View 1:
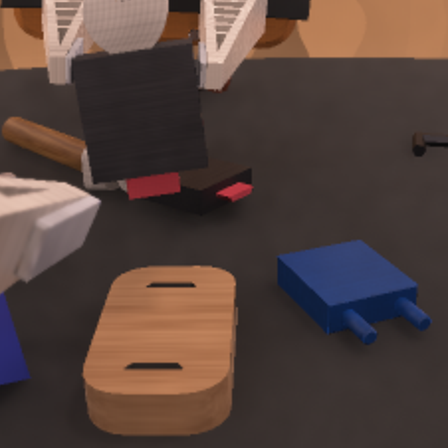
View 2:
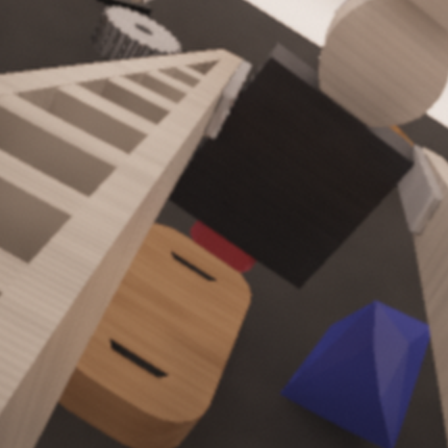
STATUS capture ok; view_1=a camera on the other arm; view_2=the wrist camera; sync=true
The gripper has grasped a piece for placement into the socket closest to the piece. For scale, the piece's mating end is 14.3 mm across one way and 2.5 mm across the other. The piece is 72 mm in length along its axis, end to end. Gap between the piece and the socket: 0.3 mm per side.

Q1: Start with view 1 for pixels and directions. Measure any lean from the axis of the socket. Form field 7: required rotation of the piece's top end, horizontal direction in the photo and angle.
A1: Right, 6°
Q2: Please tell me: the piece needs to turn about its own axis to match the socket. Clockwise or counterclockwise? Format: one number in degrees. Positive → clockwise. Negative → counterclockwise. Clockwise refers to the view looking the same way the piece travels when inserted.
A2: 5
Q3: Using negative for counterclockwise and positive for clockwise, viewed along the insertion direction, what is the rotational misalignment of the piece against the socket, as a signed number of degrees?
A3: -5°
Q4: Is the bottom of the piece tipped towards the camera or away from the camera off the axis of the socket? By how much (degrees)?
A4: towards, 2°
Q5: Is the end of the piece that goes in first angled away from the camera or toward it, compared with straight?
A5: toward
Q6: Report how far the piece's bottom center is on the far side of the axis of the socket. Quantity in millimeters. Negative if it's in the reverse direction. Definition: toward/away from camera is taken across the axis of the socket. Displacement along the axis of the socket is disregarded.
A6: -5
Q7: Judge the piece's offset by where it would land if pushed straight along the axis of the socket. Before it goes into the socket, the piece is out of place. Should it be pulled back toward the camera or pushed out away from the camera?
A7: Pushed out
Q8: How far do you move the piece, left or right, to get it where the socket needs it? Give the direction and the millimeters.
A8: 3 mm right
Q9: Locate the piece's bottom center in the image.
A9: [155, 194]
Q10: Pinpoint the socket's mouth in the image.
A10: [171, 284]
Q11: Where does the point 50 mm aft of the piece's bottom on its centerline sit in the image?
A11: [127, 12]
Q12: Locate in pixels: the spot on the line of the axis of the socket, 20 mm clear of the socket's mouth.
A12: [167, 221]
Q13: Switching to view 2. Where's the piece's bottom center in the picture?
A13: [217, 254]
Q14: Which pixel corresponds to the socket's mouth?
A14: [137, 360]
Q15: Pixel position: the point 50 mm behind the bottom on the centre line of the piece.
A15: [380, 60]
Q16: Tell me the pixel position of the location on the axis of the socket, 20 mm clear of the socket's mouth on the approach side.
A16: [177, 297]
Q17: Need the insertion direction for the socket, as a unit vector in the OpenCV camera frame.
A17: [-0.53, 0.81, 0.23]
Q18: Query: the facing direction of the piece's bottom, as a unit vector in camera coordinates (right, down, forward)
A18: [-0.61, 0.75, 0.25]
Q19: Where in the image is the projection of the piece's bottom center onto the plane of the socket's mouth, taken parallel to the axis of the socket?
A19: [153, 352]
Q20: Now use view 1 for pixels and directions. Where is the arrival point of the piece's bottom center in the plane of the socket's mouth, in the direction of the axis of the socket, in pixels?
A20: [162, 293]
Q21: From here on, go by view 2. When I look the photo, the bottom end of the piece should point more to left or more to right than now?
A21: right
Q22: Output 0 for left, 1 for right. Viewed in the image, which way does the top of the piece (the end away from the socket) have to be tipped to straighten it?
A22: 0
